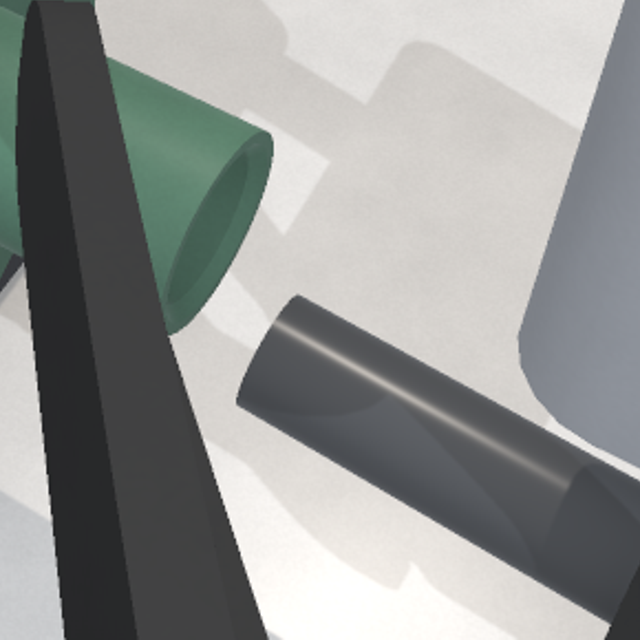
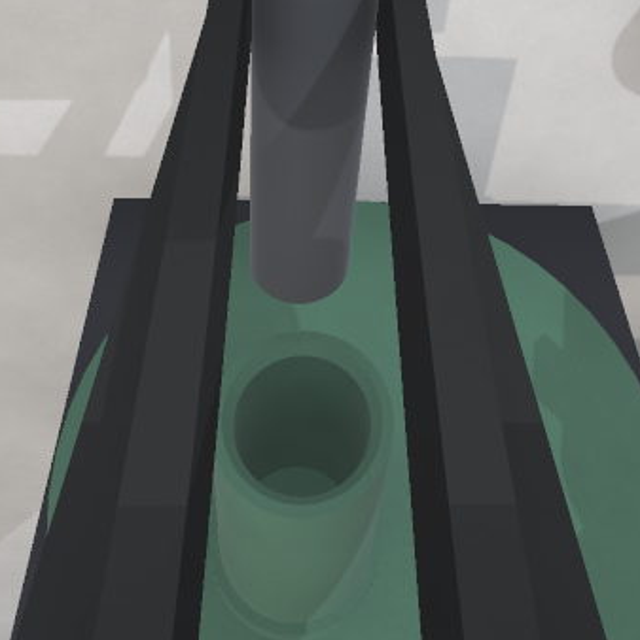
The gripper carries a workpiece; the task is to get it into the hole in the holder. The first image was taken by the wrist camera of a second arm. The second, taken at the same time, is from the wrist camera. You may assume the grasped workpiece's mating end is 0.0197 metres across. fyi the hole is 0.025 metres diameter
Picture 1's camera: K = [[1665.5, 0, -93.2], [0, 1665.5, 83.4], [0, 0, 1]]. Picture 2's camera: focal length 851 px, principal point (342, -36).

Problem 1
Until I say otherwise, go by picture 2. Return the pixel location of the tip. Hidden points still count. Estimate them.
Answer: (299, 259)

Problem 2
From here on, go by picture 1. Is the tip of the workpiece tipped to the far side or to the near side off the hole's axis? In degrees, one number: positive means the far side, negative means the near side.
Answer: -2

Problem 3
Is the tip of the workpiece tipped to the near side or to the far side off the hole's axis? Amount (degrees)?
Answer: near side, 2°

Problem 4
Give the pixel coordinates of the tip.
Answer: (268, 350)

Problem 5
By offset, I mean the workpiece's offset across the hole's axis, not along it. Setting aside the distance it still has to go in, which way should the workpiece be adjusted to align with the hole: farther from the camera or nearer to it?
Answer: Nearer

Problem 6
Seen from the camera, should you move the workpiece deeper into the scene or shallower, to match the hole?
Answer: Shallower

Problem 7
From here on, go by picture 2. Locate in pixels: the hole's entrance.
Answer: (302, 416)

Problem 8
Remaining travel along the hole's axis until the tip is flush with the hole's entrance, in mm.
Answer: 9.7 mm

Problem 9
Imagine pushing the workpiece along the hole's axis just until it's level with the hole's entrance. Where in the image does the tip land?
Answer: (298, 287)

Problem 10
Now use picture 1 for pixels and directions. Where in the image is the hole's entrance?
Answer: (218, 233)

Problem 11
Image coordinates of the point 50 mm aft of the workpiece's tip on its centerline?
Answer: (581, 527)

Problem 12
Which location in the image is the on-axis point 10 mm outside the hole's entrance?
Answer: (280, 265)

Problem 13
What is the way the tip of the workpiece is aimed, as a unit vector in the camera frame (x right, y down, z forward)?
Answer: [-0.80, -0.44, 0.41]

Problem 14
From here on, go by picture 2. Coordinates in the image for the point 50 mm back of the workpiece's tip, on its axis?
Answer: (310, 69)

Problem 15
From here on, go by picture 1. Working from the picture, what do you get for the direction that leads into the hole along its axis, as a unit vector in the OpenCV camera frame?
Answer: [-0.80, -0.41, 0.43]

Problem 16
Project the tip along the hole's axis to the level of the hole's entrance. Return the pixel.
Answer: (213, 320)

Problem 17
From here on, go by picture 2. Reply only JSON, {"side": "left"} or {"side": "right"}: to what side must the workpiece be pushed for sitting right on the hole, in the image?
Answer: {"side": "right"}
